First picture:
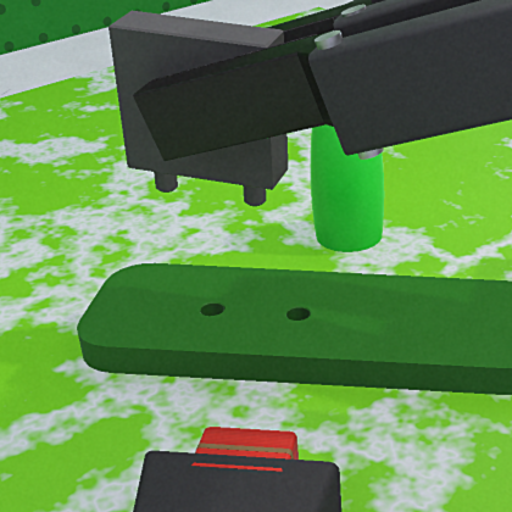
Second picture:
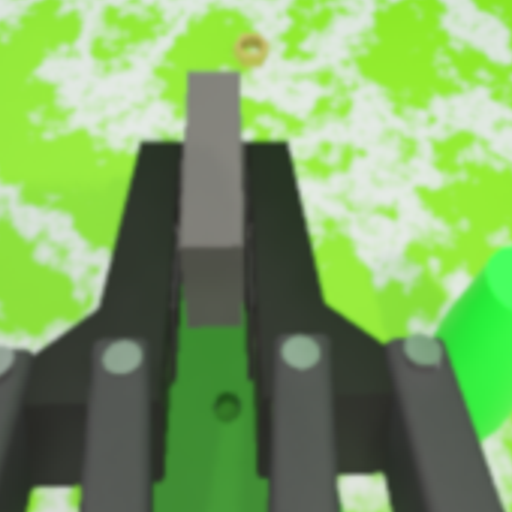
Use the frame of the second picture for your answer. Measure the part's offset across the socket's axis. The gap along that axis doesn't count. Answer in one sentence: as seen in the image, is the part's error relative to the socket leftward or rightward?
Its error is leftward.
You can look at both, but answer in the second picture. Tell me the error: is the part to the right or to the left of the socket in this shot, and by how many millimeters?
To the left, 1 millimeter
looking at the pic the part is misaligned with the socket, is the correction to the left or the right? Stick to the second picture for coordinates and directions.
to the right
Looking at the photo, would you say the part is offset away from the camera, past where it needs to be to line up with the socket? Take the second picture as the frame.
Yes
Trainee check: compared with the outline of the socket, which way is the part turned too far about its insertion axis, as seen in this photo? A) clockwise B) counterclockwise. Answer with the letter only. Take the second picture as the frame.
A
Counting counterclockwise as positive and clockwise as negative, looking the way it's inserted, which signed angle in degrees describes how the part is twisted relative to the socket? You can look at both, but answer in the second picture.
-8.1°
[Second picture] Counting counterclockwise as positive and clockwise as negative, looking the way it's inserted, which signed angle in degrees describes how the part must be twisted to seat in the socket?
8.1°
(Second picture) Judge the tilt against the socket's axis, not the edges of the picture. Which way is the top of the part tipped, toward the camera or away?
toward
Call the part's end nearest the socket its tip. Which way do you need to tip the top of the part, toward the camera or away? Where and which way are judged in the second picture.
away
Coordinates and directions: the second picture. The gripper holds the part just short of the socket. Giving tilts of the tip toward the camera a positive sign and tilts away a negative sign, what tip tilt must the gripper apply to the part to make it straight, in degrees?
+2.3°
